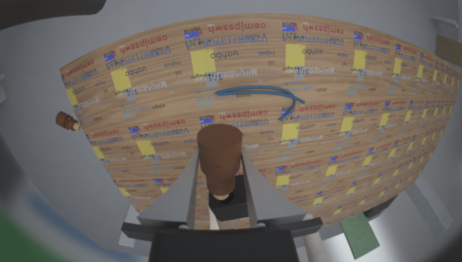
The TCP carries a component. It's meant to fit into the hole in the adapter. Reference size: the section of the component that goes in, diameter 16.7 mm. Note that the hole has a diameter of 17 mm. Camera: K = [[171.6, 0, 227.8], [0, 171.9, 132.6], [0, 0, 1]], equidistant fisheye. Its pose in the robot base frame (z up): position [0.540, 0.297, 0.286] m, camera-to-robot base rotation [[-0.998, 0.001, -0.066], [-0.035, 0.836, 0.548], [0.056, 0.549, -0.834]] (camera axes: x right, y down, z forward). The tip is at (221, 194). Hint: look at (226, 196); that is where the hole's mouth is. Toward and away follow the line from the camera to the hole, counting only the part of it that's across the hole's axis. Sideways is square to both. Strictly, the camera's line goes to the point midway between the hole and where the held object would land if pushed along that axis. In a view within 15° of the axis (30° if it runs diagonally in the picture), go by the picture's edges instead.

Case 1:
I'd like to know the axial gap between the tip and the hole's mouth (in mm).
4.9

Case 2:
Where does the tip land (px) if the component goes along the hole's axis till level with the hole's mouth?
(222, 196)

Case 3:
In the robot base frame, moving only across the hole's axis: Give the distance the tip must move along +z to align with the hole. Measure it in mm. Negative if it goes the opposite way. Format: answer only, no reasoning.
1.0

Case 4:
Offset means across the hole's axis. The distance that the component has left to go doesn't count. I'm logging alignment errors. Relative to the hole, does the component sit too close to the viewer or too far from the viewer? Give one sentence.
It sits too far from the viewer.

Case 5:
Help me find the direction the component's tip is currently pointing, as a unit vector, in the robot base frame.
[-0.02, 1.00, 0.02]

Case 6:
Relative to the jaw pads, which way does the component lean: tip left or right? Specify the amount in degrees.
0.0°

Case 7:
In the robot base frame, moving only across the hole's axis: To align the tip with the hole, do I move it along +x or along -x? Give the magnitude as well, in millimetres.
3.8 mm -x

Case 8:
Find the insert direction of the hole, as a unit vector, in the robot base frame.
[-0.29, 0.96, 0.01]

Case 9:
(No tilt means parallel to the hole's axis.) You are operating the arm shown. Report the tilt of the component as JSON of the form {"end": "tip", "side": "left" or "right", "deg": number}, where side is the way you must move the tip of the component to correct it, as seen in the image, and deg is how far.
{"end": "tip", "side": "right", "deg": 15.0}

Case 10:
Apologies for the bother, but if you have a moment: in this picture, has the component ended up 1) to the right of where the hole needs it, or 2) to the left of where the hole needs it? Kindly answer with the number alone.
2

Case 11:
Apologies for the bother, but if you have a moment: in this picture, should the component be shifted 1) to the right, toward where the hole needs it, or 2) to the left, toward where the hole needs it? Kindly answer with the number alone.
1
